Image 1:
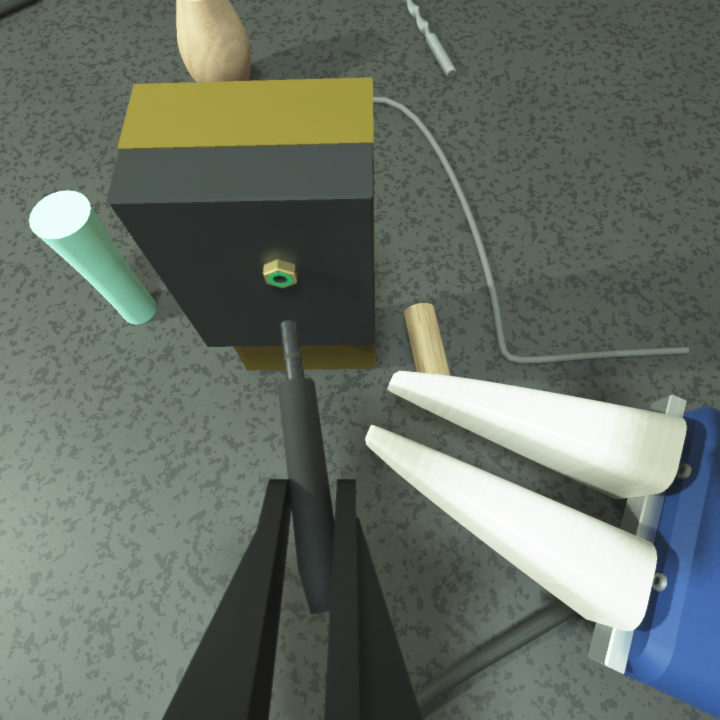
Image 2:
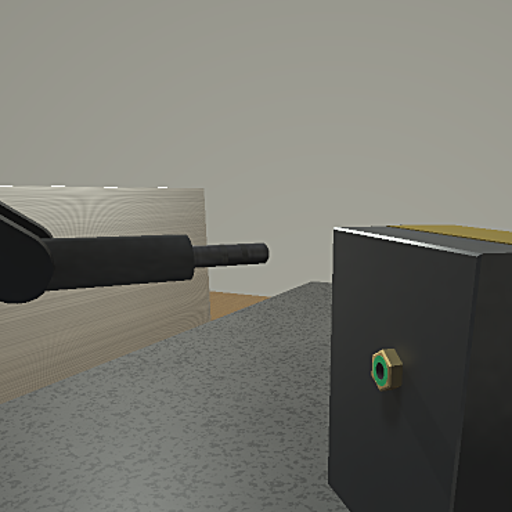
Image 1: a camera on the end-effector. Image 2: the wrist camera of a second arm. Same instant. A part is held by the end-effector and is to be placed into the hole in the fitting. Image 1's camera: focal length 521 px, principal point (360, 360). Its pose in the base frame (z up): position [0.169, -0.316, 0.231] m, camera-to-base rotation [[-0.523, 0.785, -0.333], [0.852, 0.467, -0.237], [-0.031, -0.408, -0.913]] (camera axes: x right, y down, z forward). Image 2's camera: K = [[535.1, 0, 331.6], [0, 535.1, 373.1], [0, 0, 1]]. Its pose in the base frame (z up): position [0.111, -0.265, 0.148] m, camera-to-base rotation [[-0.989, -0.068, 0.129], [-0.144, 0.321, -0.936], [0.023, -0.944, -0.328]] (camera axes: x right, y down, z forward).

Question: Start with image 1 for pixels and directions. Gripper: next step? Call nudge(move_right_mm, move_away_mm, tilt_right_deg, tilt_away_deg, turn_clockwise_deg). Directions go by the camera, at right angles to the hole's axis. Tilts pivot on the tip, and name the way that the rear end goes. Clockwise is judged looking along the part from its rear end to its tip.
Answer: nudge(-2.6, 28.5, -9, 2, 0)
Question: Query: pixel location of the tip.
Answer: (288, 322)
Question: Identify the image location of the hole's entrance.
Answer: (280, 279)
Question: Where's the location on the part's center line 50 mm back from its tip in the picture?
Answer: (321, 583)
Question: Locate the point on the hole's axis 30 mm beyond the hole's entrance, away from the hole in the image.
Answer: (272, 380)
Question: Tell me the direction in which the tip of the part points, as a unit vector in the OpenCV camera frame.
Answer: [-0.16, -0.90, 0.40]
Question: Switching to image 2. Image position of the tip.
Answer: (266, 253)
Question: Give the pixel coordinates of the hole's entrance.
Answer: (380, 370)
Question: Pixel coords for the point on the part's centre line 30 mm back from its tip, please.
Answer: (78, 263)
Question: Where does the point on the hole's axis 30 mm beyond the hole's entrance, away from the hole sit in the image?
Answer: (248, 386)
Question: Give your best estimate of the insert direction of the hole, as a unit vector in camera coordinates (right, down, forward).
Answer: [0.92, -0.11, 0.38]
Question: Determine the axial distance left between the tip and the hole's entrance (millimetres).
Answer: 28.3 mm
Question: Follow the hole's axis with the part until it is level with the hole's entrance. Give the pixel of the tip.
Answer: (407, 249)
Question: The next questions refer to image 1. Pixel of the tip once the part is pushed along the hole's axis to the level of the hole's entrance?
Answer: (295, 212)
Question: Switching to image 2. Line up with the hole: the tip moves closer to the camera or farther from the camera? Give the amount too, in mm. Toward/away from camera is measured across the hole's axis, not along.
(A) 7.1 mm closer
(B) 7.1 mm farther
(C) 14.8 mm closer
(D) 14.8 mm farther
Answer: D
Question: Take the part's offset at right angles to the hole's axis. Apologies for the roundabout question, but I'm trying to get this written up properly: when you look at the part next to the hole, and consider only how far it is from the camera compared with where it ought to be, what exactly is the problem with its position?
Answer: It's too close to the camera
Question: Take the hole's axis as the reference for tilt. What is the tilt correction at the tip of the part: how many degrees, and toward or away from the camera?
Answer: 9° toward the camera
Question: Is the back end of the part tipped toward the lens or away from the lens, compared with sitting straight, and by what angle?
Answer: Toward the lens, 9°
